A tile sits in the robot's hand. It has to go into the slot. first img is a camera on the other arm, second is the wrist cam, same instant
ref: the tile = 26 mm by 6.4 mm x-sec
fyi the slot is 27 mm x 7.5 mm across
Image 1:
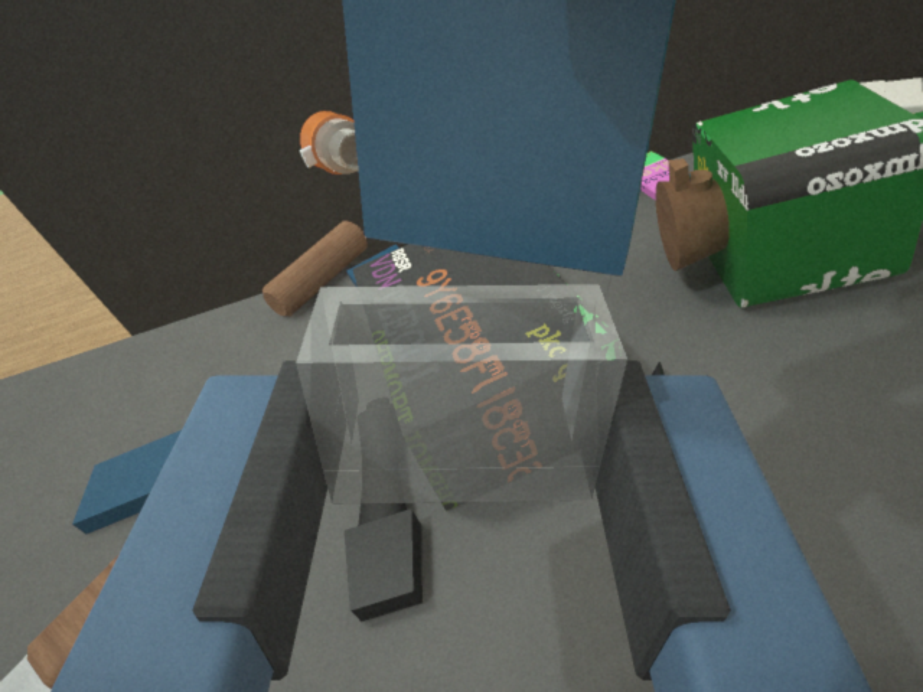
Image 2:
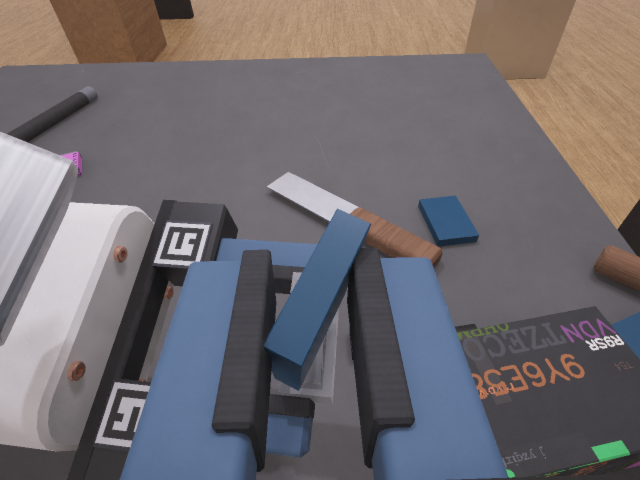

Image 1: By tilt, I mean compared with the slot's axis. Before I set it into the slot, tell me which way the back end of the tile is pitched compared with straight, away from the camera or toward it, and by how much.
Away from the camera by 6.1°
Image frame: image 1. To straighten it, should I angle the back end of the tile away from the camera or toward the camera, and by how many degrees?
Toward the camera, 6.1 degrees
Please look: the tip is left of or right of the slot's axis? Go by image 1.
Right
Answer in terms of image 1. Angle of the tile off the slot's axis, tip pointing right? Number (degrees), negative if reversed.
-0.2
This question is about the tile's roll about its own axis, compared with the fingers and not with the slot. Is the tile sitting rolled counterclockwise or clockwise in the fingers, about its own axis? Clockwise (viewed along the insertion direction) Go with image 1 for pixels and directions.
Clockwise
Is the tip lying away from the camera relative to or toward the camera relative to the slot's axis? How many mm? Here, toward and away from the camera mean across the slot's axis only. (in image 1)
Away, 1.3 mm
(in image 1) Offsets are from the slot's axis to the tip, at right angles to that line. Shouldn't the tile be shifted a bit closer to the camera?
Yes
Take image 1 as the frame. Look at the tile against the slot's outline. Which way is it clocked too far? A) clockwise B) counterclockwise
A
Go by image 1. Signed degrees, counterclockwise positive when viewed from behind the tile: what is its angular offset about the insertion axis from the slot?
-20.8
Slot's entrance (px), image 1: [461, 320]
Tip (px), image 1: [494, 244]
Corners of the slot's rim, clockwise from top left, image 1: [342, 301], [577, 299], [590, 340], [332, 343]
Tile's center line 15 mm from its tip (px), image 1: [501, 81]
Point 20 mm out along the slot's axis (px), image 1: [461, 135]
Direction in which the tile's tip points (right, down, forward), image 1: [-0.01, 0.84, 0.55]
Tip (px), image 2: [311, 335]
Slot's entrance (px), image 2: [310, 329]
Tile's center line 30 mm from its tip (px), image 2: [317, 298]
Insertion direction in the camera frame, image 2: [0.05, 0.46, 0.89]
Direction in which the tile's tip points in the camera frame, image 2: [-0.06, 0.44, 0.90]
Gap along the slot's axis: 8.7 mm
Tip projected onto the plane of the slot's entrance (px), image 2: [313, 342]
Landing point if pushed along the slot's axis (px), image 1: [491, 313]
